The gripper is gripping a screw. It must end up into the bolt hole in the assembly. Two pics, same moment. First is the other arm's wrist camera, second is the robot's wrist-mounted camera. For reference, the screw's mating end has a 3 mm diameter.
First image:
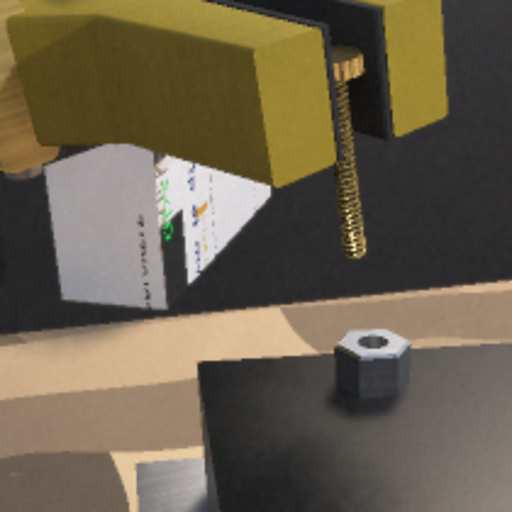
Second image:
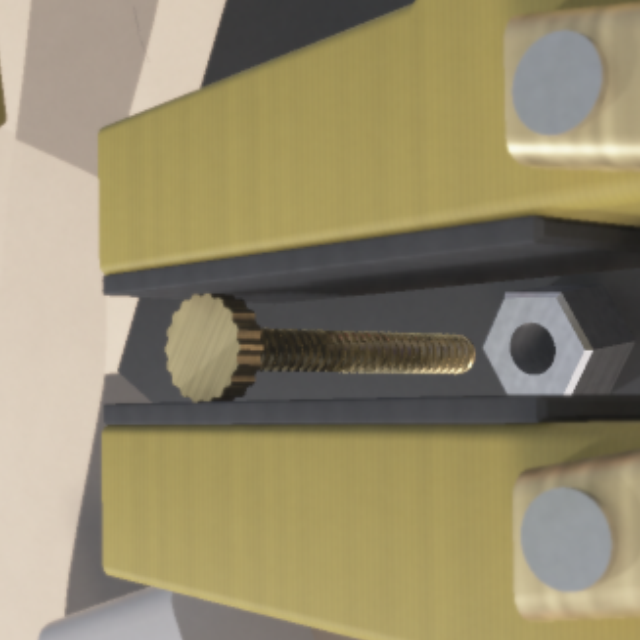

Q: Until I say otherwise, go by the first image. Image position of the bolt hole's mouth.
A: (372, 342)
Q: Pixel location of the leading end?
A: (354, 254)
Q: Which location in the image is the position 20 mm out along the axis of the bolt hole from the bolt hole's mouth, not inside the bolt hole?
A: (373, 197)
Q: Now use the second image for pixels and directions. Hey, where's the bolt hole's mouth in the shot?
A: (532, 348)
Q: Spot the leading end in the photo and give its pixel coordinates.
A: (460, 354)
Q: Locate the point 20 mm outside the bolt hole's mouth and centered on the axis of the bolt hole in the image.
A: (363, 382)
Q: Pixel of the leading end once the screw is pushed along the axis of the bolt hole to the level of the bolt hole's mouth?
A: (557, 335)
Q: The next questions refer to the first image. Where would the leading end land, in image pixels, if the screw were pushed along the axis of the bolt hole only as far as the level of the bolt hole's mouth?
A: (355, 338)
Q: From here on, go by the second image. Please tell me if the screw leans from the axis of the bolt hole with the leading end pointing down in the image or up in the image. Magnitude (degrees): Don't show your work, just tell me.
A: Down, 8°
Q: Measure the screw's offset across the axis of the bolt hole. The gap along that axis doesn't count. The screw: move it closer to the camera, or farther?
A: Farther
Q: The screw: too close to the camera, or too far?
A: Too close
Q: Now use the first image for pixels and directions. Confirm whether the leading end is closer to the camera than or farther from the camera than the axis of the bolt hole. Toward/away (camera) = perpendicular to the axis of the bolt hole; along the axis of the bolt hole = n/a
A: Farther
